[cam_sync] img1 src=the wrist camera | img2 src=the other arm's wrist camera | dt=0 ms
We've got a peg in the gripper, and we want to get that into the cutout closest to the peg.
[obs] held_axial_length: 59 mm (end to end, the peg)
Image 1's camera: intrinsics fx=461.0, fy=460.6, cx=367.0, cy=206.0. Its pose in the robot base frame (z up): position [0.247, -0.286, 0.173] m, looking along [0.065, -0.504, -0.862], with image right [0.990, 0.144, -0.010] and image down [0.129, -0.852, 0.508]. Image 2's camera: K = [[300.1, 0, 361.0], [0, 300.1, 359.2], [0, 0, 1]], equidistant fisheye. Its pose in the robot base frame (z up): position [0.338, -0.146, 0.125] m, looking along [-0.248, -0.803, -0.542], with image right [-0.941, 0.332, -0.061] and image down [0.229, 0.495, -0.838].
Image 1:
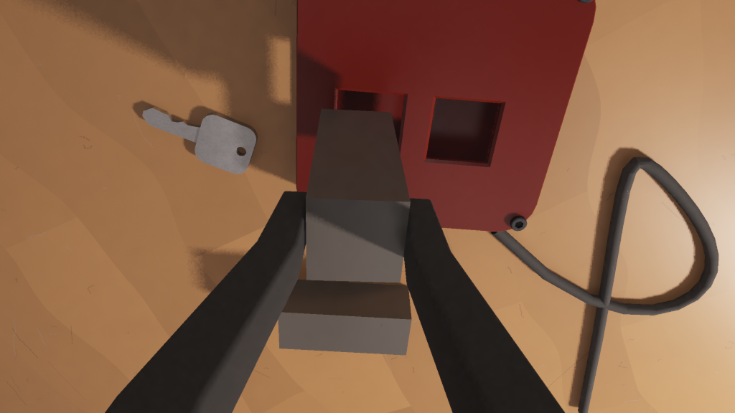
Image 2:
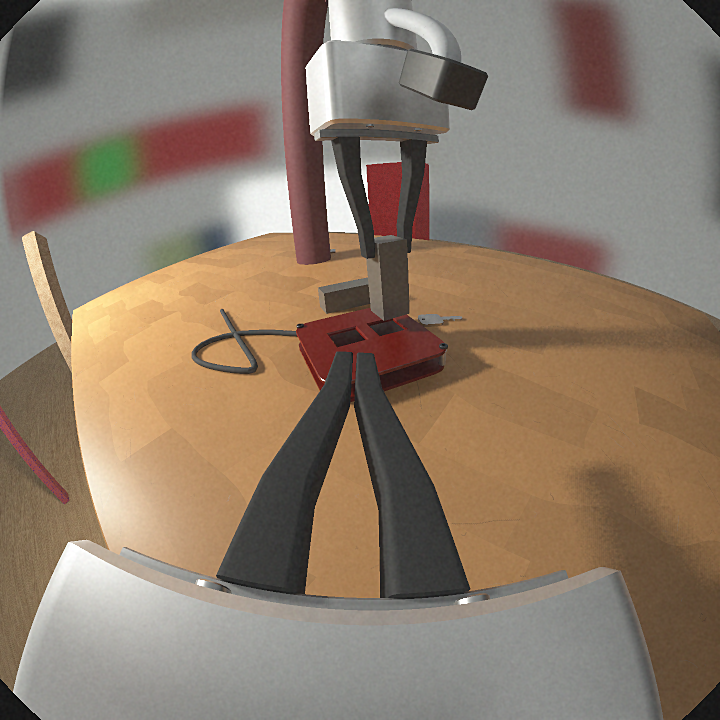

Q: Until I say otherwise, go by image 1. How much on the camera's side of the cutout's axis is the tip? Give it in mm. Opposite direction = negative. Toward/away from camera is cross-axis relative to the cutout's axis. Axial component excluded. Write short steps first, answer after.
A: Image 1: tip at (354, 142), cutout at (368, 125)
Image 2: tip at (389, 311), cutout at (386, 326)
Let g be the gap along the axis, d the offset away from image 1's camera, and s the offset to the right in image 1
s ≈ -4.5 mm
In image 1 it looks 5.9 mm out along the axis: 0.35 g + 0.94 d + 0.04 s = 5.9
In image 2 it looks 11.2 mm out along the axis: 0.89 g + 0.4 d - 0.21 s = 11.2
Solving: g = 10.3 mm, d = 2.6 mm
=> -2.6
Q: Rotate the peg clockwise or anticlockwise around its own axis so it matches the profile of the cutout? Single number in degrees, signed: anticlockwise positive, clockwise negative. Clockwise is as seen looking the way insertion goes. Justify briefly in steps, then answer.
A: Across its tip, its midline runs from (321, 141) to (388, 144)
Matched to the cutout, that would run from (321, 140) to (387, 144)
So it's rolled about 1° anticlockwise
=> -1
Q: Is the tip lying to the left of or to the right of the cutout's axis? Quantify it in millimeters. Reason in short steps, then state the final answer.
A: Tip at (354, 142), cutout at (368, 125)
Gap along the axis ≈ 10.3 mm
Pushed straight in, it lands at (355, 131)
Its miss has a component of 12.5 px to the left
Scale that way ≈ 2.8 px/mm
Offset = 12.5 / 2.8 = 4.5 mm
=> left, 4.5 mm
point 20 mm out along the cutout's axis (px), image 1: (368, 147)
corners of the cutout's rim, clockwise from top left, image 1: (337, 90), (404, 96), (397, 157), (334, 152)
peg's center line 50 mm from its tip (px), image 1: (355, 222)
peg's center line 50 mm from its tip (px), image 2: (385, 250)
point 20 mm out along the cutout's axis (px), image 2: (386, 302)
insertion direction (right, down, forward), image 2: [0.06, 0.84, 0.54]
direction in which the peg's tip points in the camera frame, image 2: [0.10, 0.83, 0.55]
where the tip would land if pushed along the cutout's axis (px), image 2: (390, 323)
